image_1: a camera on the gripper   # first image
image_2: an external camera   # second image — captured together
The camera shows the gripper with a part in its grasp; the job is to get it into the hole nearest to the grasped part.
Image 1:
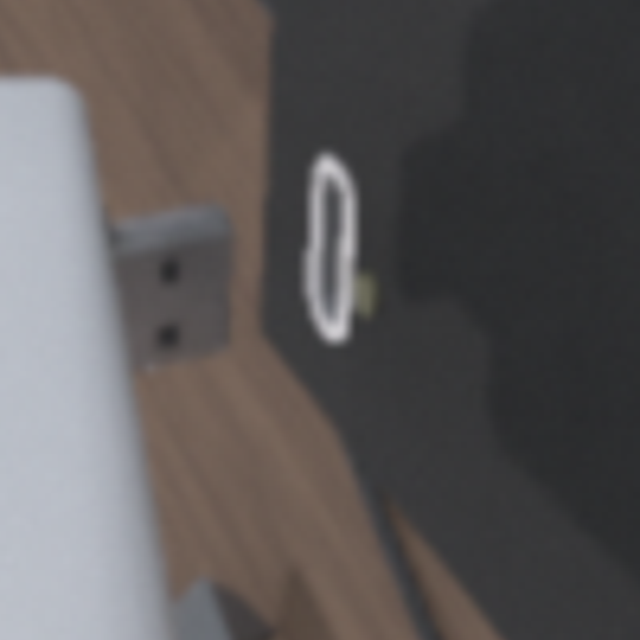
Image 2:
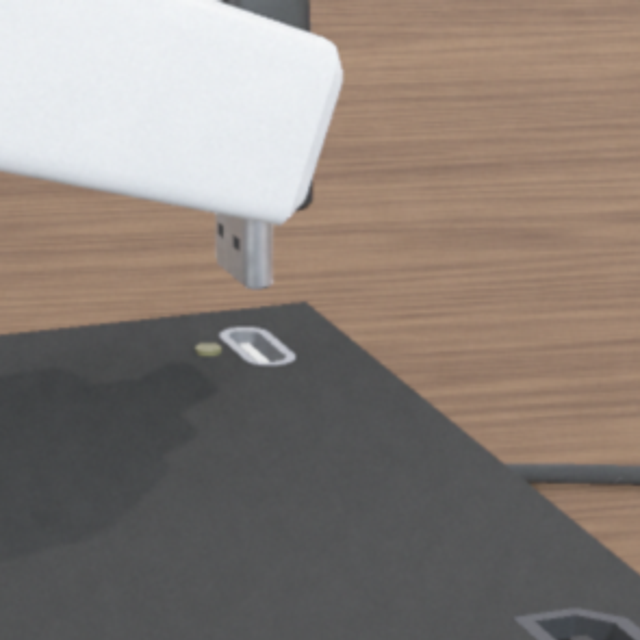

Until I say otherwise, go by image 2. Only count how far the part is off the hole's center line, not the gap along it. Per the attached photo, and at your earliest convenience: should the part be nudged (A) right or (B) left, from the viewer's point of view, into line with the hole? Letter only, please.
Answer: A
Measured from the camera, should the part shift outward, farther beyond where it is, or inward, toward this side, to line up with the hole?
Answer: Outward
